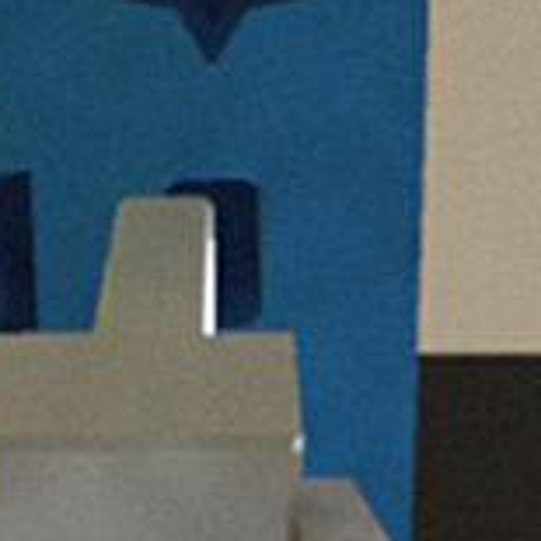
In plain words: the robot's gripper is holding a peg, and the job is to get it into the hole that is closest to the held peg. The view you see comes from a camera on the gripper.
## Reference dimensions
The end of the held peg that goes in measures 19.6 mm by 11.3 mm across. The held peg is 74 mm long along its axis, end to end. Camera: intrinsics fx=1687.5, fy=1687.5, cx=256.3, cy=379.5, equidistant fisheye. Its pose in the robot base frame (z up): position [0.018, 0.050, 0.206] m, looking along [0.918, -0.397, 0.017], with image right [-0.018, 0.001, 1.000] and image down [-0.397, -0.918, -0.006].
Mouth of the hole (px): (213, 256)
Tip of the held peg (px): (166, 272)
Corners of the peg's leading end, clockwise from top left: (117, 197), (211, 196), (213, 345), (122, 346)
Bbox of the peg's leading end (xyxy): [117, 196, 213, 346]
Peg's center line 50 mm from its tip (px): (147, 457)
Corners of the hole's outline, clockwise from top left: (162, 181), (263, 180), (263, 329), (165, 330)
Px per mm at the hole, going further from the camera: 6.7
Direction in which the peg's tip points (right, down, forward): [-0.01, -0.41, 0.91]
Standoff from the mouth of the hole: 30.7 mm
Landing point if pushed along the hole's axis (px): (173, 198)
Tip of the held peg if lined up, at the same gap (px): (211, 337)

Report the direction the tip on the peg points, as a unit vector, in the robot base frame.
[1.00, 0.02, 0.01]

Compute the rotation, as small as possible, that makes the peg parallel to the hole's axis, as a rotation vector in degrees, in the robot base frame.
[0, 0, -1]

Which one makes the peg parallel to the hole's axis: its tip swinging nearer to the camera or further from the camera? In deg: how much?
Further, 1°

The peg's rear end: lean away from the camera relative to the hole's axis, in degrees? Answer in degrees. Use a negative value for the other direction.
1

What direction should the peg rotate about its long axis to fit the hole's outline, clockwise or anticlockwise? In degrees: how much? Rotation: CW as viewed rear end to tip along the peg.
0°

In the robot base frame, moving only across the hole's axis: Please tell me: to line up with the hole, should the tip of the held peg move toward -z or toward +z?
+z

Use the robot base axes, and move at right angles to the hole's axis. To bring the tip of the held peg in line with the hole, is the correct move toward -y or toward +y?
-y

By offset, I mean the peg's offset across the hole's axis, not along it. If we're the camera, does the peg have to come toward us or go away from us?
away from us

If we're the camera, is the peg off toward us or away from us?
toward us

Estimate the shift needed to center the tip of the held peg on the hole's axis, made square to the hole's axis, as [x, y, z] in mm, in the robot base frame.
[0.0, -8.6, 5.6]

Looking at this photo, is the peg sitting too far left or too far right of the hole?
It's sitting too far left.
